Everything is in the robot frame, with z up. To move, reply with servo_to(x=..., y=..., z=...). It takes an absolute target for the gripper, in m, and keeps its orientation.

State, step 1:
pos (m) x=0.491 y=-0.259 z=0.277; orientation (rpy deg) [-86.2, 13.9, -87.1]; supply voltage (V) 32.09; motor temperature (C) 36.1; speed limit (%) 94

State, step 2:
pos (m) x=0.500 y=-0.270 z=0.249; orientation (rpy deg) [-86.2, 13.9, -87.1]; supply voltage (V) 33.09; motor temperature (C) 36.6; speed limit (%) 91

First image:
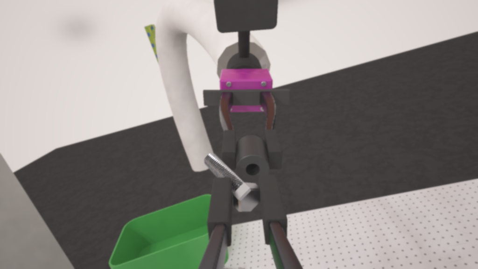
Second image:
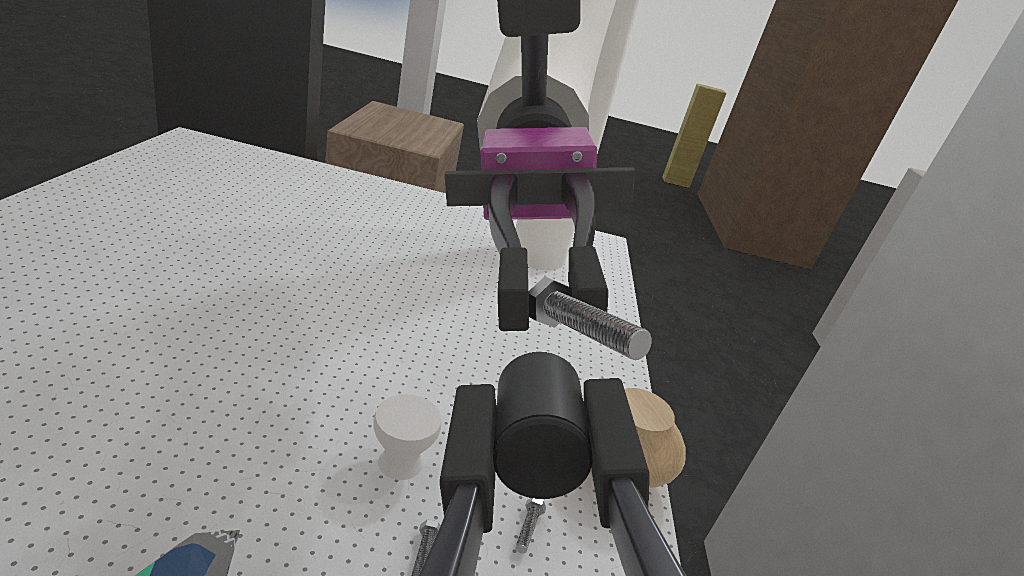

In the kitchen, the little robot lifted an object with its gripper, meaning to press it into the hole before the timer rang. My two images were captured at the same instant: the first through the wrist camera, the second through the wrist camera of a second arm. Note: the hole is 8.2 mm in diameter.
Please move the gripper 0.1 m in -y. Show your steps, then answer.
Now at x=0.500 y=-0.270 z=0.249
Move by x=0.000 y=-0.100 z=0.000
x: 0.500 + 0.000 = 0.500
y: -0.270 - 0.100 = -0.370
z: 0.249 + 0.000 = 0.249
=> servo_to(x=0.500, y=-0.370, z=0.249)
